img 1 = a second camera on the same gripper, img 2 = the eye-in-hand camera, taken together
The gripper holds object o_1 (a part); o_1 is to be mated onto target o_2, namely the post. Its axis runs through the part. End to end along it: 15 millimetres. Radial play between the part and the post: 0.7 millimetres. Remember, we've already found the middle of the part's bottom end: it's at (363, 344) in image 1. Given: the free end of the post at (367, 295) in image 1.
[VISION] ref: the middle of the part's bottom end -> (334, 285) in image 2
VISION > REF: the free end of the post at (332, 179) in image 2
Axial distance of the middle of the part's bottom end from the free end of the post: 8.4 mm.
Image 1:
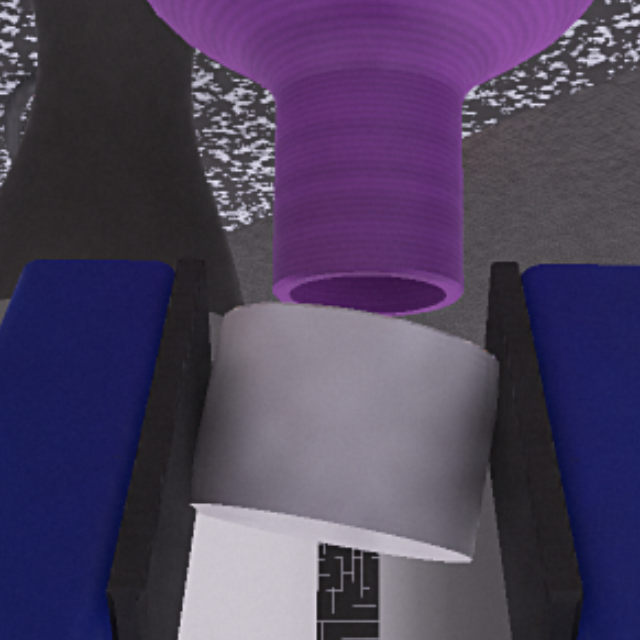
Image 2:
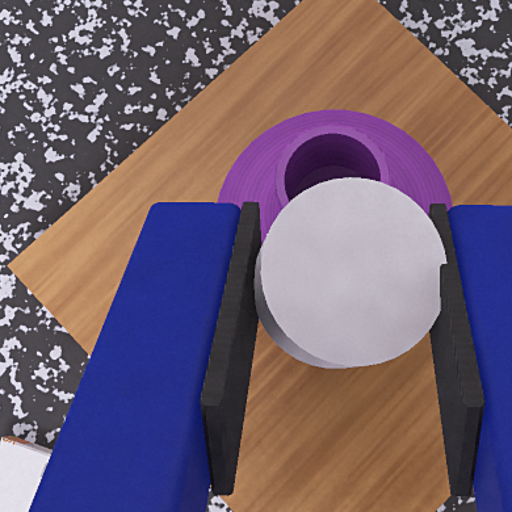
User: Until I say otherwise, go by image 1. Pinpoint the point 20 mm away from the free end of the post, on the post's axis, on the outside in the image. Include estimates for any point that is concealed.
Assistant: (366, 506)
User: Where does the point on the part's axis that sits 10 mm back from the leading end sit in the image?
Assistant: (340, 465)
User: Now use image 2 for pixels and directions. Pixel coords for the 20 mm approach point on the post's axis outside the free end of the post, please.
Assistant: (330, 139)
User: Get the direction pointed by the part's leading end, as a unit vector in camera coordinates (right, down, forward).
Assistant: [-0.19, 0.16, 0.97]
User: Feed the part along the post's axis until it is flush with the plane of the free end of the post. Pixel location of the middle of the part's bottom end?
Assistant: (335, 292)
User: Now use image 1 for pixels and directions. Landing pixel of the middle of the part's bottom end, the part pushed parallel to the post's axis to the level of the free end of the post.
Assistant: (363, 244)
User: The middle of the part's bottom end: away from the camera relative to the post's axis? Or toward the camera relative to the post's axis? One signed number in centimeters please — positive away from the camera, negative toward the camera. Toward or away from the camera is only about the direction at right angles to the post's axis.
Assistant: -1.74
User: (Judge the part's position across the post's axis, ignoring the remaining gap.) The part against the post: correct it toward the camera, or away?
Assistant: away
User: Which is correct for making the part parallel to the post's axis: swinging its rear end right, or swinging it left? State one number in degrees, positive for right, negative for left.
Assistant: 10.2
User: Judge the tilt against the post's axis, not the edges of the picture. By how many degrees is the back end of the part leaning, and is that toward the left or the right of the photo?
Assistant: 10.2°, toward the left.
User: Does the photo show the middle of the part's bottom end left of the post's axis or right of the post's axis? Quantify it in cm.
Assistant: Left, 0.04 cm
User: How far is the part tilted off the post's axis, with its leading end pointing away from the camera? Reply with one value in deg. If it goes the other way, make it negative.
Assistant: 0.5
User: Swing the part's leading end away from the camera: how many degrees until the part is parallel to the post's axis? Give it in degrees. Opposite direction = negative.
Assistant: -0.5
